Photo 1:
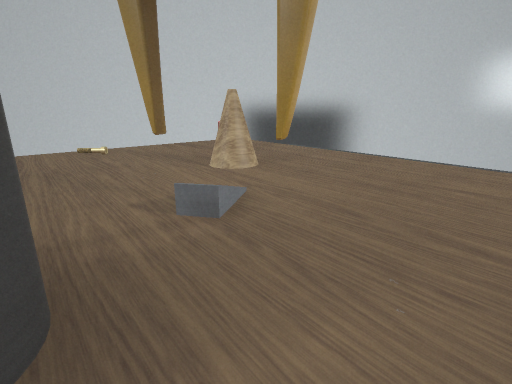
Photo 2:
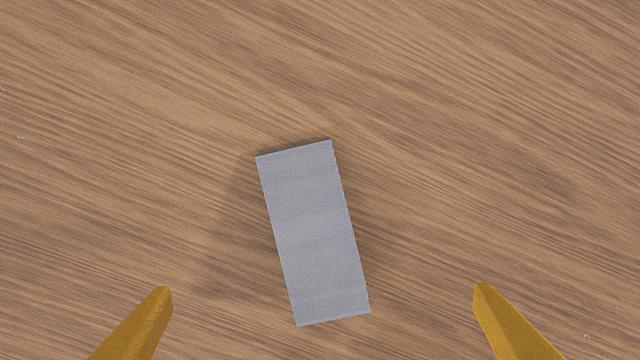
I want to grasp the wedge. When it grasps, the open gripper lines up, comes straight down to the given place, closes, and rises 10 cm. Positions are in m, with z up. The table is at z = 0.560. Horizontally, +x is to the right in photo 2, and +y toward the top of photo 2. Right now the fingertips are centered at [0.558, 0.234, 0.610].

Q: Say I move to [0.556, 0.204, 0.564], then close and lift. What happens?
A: It's held firmly, and lifts cleanly.

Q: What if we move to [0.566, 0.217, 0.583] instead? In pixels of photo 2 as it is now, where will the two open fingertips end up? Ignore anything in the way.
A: [217, 293] and [469, 290]

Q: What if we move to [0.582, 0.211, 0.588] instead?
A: [257, 315] and [511, 312]

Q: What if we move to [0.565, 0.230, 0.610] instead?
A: [194, 309] and [493, 305]

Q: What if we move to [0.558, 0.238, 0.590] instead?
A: [186, 258] and [458, 255]
